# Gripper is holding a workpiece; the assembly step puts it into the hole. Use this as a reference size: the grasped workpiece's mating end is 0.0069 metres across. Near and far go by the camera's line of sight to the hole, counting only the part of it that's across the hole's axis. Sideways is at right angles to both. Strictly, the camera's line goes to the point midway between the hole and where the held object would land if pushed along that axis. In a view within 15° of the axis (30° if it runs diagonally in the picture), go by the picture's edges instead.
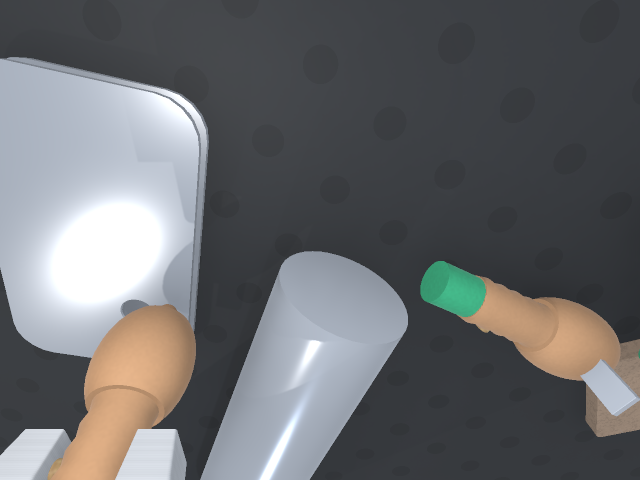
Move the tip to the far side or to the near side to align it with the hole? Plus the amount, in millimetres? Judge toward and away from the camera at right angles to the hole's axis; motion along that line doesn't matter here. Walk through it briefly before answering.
Tip at (168, 310), hole at (137, 312)
Gap along the axis ≈ 1.9 mm
Pushed straight in, it lands at (171, 305)
Its miss has a component of 21.4 px to the near side
Scale that way ≈ 2.99 px/mm
Offset = 21.4 / 2.99 = 7.2 mm
Final answer: Far side, 7.2 mm
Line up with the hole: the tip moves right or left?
Left
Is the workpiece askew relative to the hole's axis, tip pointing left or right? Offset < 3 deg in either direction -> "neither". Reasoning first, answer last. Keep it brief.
Tip at (168, 310)
30 mm back along its center line: (117, 428)
If it were straight, that would be at (106, 423)
The difference has a component of 12.1 px right
At about 6.0 px/mm, that's 12.1 / 6.0 = 2.0 mm
Its tail end leans asin(2.0 / 30) = 4° that way, so its tip points left
Final answer: Left
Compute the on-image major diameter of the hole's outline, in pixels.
33 px
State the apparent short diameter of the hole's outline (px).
23 px
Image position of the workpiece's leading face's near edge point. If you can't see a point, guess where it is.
(171, 305)
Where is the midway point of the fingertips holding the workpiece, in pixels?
(108, 447)
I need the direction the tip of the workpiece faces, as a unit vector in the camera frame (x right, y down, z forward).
[-0.05, -0.52, 0.85]
